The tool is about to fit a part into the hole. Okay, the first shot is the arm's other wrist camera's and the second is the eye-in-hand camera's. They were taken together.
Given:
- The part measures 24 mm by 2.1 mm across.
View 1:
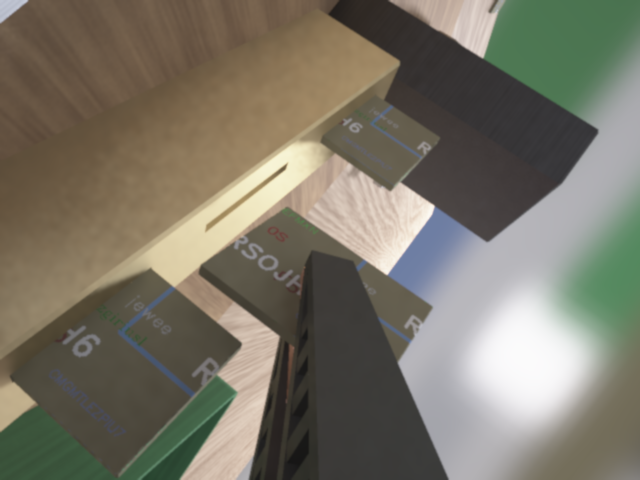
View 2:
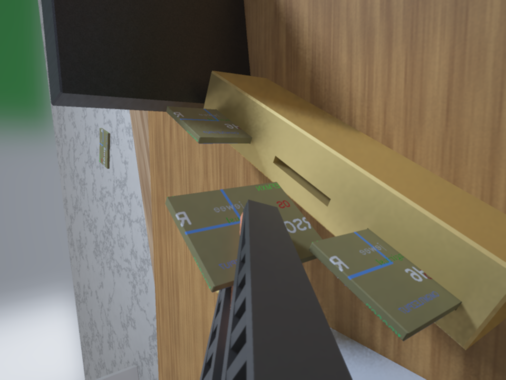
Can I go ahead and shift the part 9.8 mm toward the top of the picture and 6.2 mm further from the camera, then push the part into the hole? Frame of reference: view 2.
Not yet. Swing the part's tail end 2° toward the top of the picture, pivoting on its leading end. Twist it 11° anticlockwise, as seen from its tail end. Then make that move, and guide it straight in.
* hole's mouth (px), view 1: (249, 194)
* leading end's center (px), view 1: (246, 236)
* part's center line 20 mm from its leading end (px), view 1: (342, 305)
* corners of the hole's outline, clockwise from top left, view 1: (206, 224), (288, 161), (285, 169), (204, 233)
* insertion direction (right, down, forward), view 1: [-0.79, -0.59, 0.19]
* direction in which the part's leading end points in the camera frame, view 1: [-0.80, -0.56, 0.22]
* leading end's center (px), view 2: (300, 216)
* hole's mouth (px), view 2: (299, 179)
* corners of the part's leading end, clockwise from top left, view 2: (277, 181), (331, 249), (327, 255), (274, 187)
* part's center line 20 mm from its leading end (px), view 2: (235, 230)
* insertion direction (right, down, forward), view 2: [0.79, -0.08, 0.61]
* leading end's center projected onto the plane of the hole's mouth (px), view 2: (320, 212)
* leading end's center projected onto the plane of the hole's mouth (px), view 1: (213, 210)
